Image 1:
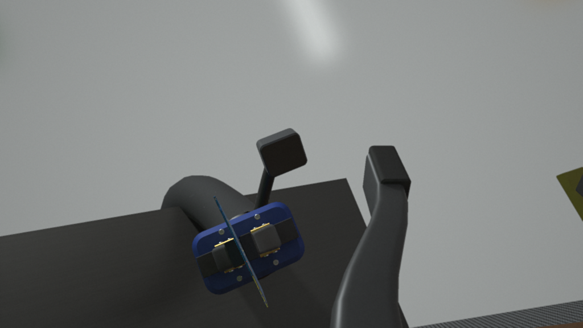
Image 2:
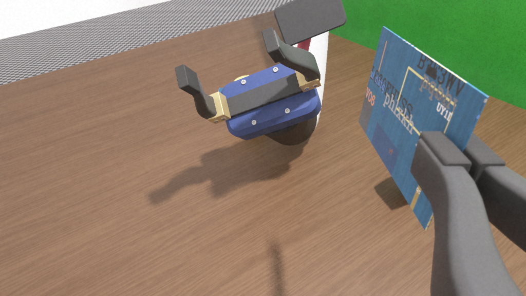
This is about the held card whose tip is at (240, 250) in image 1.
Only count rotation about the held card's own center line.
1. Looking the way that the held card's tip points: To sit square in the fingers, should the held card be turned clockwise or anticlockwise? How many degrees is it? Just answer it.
anticlockwise, 4 degrees
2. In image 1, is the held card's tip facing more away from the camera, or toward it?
toward
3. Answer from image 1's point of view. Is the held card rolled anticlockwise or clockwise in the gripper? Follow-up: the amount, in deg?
anticlockwise, 4 degrees
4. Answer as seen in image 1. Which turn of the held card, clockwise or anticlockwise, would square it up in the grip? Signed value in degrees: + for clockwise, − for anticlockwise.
+4
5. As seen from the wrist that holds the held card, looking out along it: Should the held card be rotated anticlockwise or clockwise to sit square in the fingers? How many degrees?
anticlockwise, 4 degrees
